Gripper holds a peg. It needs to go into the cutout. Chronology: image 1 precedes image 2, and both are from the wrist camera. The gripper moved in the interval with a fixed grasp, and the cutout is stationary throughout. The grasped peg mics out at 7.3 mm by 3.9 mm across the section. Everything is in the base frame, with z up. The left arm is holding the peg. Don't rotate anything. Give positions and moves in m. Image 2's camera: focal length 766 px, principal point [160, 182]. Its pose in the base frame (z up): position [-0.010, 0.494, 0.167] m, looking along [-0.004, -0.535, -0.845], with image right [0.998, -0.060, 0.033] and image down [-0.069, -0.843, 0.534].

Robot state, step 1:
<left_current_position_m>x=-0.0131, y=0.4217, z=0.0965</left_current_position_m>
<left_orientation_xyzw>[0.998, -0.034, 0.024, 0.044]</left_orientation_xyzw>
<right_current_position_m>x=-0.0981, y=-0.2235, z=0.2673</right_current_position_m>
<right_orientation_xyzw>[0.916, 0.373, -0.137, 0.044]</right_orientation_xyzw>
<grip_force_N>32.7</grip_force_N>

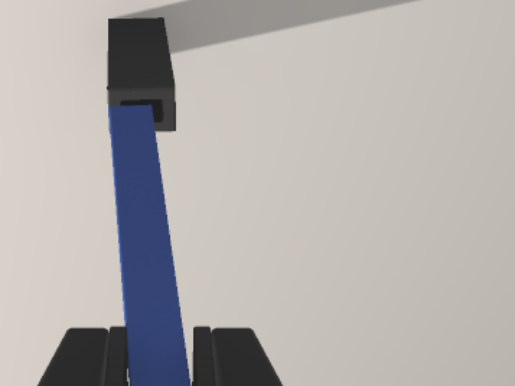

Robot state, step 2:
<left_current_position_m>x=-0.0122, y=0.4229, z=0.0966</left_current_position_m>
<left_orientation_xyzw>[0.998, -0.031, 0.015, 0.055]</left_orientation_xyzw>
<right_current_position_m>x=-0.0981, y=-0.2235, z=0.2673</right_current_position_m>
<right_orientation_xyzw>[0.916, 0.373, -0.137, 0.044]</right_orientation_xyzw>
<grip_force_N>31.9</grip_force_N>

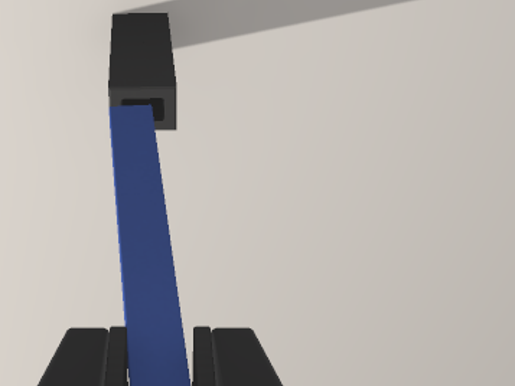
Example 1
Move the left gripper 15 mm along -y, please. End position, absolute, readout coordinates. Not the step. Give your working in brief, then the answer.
Now at x=-0.0122, y=0.4229, z=0.0966
Move by x=0.0000, y=-0.0150, z=0.0000
x: -0.0122 + 0.0000 = -0.0122
y: 0.4229 - 0.0150 = 0.4079
z: 0.0966 + 0.0000 = 0.0966
=> x=-0.0122, y=0.4079, z=0.0966
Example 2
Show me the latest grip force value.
31.9 N
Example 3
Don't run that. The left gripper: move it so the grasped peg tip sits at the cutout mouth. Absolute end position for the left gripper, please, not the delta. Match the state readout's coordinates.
x=-0.0102, y=0.4175, z=0.0850
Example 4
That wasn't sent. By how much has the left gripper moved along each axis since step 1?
x=0.0009, y=0.0012, z=0.0001
